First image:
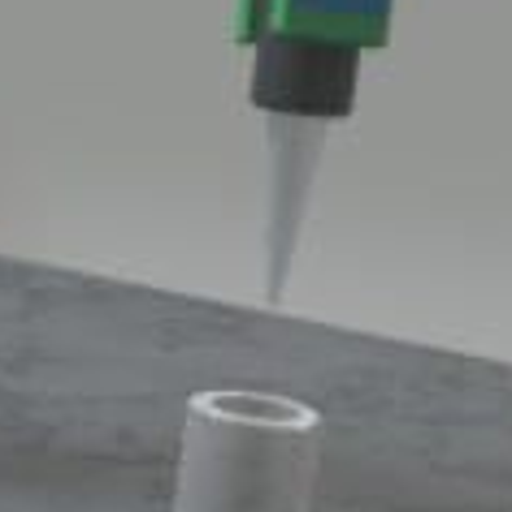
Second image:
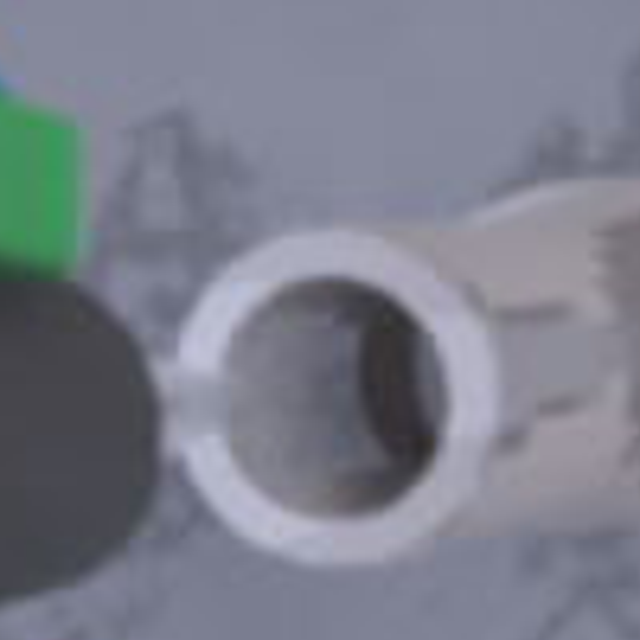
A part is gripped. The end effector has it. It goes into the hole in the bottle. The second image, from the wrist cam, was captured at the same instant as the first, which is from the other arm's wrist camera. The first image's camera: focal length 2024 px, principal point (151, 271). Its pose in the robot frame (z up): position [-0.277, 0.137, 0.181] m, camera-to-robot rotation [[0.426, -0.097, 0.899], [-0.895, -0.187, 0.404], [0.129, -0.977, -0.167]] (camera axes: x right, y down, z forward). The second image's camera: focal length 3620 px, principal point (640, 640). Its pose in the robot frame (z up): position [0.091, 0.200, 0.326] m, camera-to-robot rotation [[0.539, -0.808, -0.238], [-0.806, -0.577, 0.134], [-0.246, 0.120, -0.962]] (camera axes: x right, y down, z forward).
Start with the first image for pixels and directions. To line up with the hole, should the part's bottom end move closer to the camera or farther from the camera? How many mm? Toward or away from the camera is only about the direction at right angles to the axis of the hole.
Closer, 1.3 mm
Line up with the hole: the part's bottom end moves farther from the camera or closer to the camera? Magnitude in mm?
Closer, 1.3 mm
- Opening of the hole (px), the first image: (255, 408)
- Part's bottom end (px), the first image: (272, 303)
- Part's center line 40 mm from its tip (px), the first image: (305, 70)
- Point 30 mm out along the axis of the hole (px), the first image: (280, 236)
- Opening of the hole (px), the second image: (332, 399)
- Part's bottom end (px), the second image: (241, 395)
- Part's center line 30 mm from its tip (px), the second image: (38, 427)
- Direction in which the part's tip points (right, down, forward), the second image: [0.25, -0.12, 0.96]
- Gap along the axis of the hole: 18.2 mm
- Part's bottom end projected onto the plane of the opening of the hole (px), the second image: (340, 380)
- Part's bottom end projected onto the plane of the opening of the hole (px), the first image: (257, 406)
